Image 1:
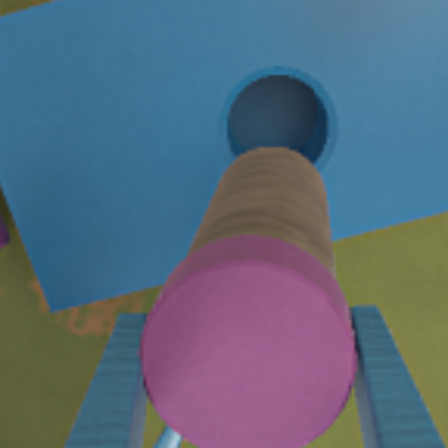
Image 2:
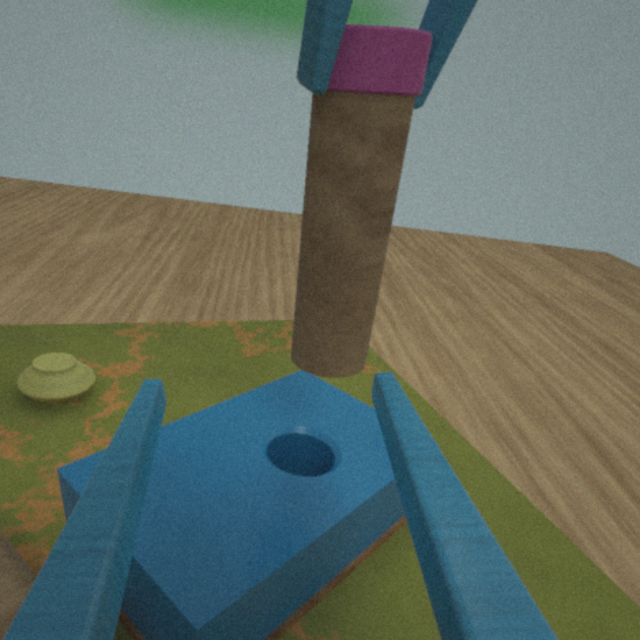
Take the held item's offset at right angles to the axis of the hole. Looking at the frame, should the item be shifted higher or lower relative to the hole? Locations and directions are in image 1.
Higher

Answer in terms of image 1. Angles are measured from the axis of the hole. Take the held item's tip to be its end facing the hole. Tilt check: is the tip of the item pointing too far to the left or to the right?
right

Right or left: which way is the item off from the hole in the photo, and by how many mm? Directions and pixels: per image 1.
Left, 3 mm
